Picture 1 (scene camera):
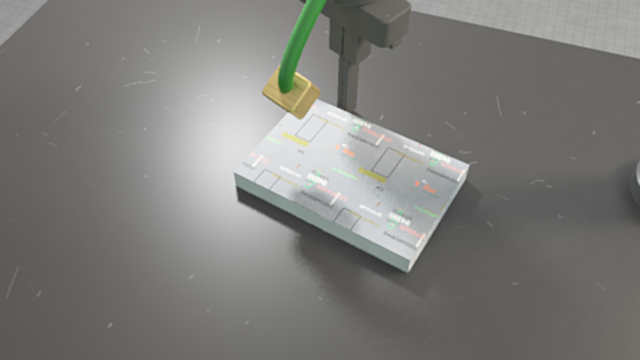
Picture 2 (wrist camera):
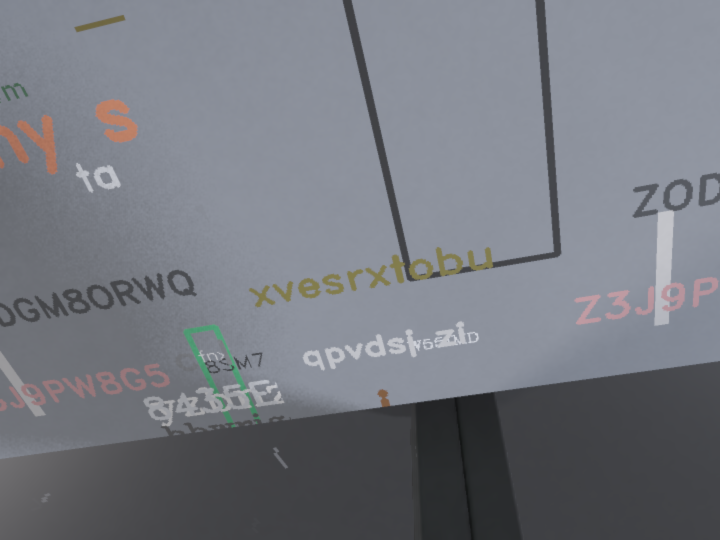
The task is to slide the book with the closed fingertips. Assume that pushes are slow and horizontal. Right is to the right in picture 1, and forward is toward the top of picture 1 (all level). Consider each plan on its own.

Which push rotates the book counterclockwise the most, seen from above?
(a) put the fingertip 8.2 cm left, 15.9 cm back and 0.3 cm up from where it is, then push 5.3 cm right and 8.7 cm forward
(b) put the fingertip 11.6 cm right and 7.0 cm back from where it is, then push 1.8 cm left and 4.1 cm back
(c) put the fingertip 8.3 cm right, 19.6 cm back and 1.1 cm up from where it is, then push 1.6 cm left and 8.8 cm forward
(c)

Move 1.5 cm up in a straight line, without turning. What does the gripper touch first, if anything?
Nothing

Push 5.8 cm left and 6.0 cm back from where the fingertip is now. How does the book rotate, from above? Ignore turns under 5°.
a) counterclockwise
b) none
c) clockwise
a

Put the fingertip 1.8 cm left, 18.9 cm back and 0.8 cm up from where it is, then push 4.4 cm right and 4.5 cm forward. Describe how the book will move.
It slides, and turns counterclockwise by about 20° (seen from above).

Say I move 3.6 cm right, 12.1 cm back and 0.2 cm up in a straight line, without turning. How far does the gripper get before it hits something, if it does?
About 1.3 cm

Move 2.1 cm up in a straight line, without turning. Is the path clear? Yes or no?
Yes
